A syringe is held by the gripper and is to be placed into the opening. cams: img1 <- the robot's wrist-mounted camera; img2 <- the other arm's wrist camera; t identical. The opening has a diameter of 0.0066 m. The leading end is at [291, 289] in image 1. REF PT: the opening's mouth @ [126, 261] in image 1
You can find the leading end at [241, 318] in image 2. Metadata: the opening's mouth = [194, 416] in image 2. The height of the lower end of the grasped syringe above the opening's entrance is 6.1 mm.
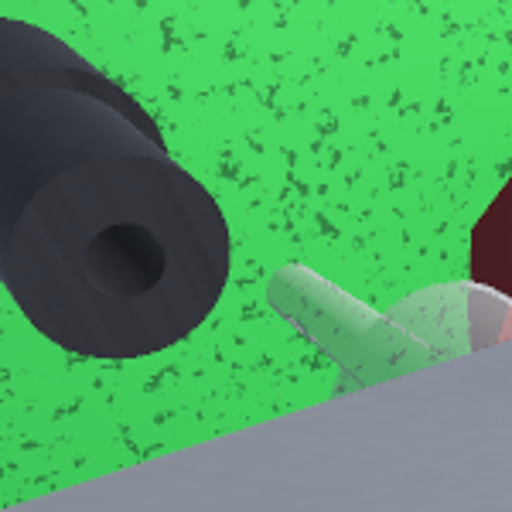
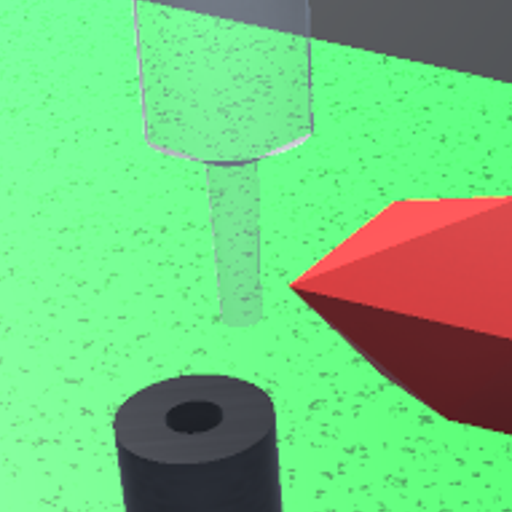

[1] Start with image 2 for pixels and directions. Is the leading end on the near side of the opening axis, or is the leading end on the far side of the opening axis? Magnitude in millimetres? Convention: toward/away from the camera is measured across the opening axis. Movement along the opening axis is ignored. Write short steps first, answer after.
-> Image 2: leading end at [241, 318], opening at [194, 416]
Image 1: leading end at [291, 289], opening at [126, 261]
Let g be the gap along the axis, d the offset away from image 2's camera, and s the offset to the right in image 2
s ≈ 6.3 mm
In image 2 it looks 10.6 mm out along the axis: 0.84 g + 0.55 d - 0.01 s = 10.6
In image 1 it looks 8.8 mm across the axis (right is positive): 0.98 d - 0.19 s = 8.8
Solving: g = 6.0 mm, d = 10.2 mm
Final answer: Far side, 10.2 mm
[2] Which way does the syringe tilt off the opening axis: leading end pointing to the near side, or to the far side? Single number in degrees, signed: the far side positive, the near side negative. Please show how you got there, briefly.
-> If it were straight, the syringe would be seen about 60° from end-on
It's seen about 64° from end-on
Its back end leans 64 - 60 = 4° to the far side, so its leading end points to the near side
Final answer: -4
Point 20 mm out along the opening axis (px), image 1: [215, 360]
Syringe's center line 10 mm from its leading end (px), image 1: [350, 332]
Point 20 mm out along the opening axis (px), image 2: [177, 257]
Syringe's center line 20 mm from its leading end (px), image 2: [230, 153]
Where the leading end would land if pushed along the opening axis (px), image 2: [245, 364]
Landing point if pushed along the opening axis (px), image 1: [262, 263]
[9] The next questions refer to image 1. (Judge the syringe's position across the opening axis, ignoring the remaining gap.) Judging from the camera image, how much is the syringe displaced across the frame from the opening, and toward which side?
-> 11.4 mm toward the right
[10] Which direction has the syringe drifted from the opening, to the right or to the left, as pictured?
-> It has drifted to the right.
